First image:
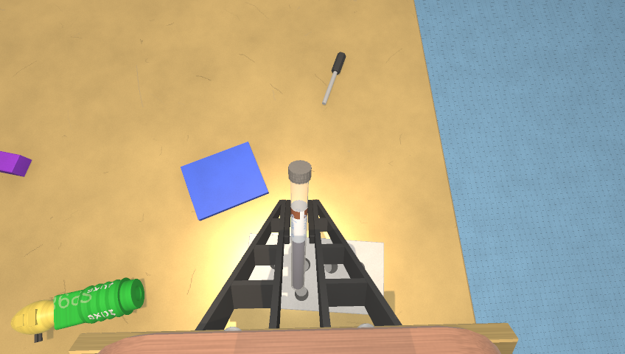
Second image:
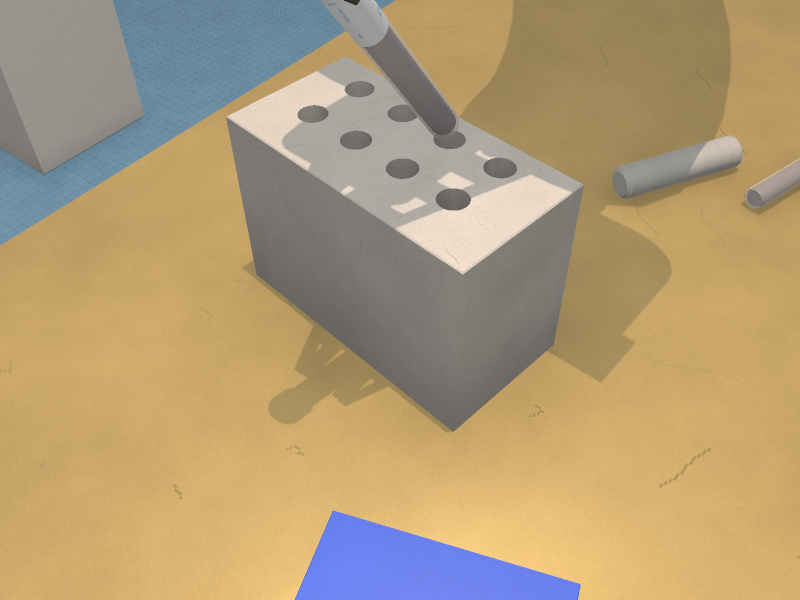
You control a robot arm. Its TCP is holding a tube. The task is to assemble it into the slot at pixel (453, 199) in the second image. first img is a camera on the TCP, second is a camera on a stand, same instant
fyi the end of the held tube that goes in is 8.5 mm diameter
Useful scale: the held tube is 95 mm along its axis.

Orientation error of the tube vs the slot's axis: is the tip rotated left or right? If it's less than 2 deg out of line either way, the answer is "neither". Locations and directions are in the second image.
right

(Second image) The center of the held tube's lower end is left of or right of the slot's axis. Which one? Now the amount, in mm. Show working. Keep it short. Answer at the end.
Tip at (445, 125), slot at (453, 199)
Gap along the axis ≈ 8.6 mm
Pushed straight in, it lands at (444, 151)
Its miss has a component of 10.5 px left
Scale that way ≈ 3.76 px/mm
Offset = 10.5 / 3.76 = 2.8 mm
Answer: left, 2.8 mm

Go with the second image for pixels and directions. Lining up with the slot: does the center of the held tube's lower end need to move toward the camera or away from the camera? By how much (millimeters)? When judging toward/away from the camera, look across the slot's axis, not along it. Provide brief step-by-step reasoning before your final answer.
Tip at (445, 125), slot at (453, 199)
Gap along the axis ≈ 8.6 mm
Pushed straight in, it lands at (444, 151)
Its miss has a component of 47.2 px away from the camera
Scale that way ≈ 2.32 px/mm
Offset = 47.2 / 2.32 = 20.3 mm
Answer: toward, 20.3 mm

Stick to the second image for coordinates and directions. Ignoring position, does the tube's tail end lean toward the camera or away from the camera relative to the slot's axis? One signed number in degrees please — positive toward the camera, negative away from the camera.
29
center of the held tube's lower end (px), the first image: (297, 285)
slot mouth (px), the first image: (276, 262)
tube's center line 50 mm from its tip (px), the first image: (298, 233)
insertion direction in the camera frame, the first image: [-0.04, 0.28, 0.96]
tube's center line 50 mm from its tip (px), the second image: (364, 21)
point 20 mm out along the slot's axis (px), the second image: (456, 134)
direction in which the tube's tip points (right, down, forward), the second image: [0.40, 0.26, 0.88]
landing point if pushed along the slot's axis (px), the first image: (297, 285)

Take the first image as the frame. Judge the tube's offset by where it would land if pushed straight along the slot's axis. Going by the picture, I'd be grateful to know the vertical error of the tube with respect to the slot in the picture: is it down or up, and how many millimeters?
Down, 14.4 mm

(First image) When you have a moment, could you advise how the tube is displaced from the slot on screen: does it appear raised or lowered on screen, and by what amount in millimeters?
Lowered, 14.4 mm
